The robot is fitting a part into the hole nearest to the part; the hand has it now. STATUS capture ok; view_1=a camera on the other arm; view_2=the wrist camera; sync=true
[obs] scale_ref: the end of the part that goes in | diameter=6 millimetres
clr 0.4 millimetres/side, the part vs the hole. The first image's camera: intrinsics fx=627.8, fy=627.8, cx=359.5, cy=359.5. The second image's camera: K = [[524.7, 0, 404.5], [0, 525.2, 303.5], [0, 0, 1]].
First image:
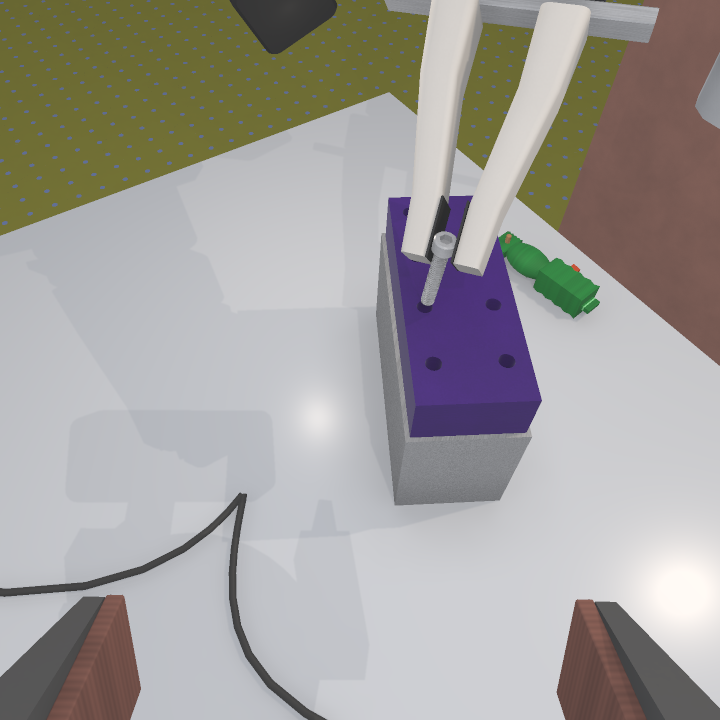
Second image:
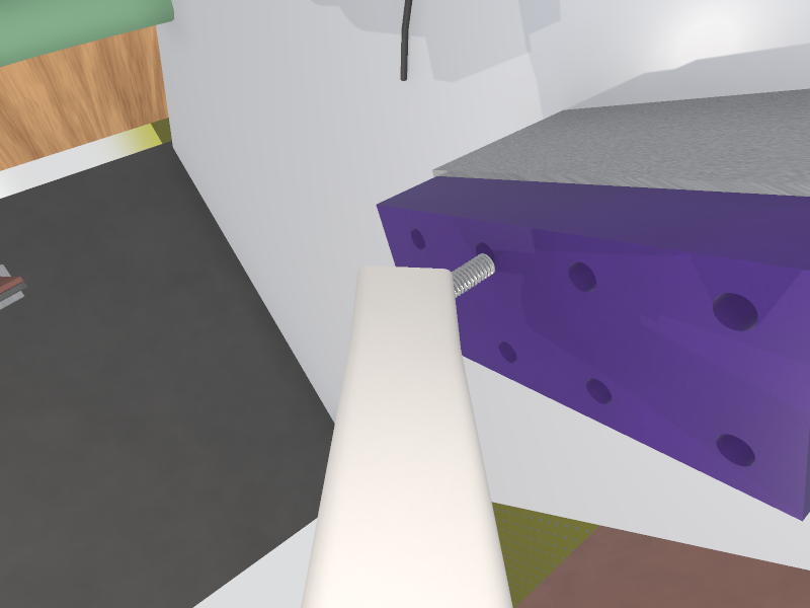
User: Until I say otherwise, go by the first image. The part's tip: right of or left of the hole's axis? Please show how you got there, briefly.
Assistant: Leading end at (427, 300), hole at (424, 306)
Gap along the axis ≈ 1.5 mm
Pushed straight in, it lands at (427, 302)
Its miss has a component of 1.7 px right
Scale that way ≈ 2.34 px/mm
Offset = 1.7 / 2.34 = 0.7 mm
Answer: Right

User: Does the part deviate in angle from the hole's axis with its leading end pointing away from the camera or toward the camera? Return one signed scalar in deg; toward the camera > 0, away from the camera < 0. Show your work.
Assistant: If it were straight, the part would be seen about 41° from end-on
It's seen about 40° from end-on
Its back end leans 41 - 40 = 1° toward the camera, so its leading end points away from the camera
Answer: -1

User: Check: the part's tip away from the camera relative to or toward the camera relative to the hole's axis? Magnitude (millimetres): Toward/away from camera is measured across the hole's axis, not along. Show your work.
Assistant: The first image: leading end at (427, 300), hole at (424, 306)
The second image: leading end at (487, 263), hole at (485, 254)
Let g be the gap along the axis, d the offset away from the first image's camera, and s the offset to the right in the first image
s ≈ 0.7 mm
In the first image it looks 2.8 mm out along the axis: 0.65 g + 0.76 d = 2.8
In the second image it looks 0.5 mm out along the axis: 0.83 g - 0.42 d + 0.37 s = 0.5
Solving: g = 1.5 mm, d = 2.4 mm
Answer: 2.4 mm away

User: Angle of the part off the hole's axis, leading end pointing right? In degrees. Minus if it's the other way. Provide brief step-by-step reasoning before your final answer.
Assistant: Leading end at (427, 300)
30 mm back along its center line: (442, 252)
If it were straight, that would be at (435, 249)
The difference has a component of 6.6 px right
At about 2.59 px/mm, that's 6.6 / 2.59 = 2.5 mm
Its back end leans asin(2.5 / 30) = 5° that way, so its leading end points left
Answer: -5
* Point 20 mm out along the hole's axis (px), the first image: (430, 274)
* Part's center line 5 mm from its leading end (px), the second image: (472, 273)
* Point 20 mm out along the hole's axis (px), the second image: (423, 290)
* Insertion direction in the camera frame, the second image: [0.79, -0.46, 0.41]
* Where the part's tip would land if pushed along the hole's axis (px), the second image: (491, 260)
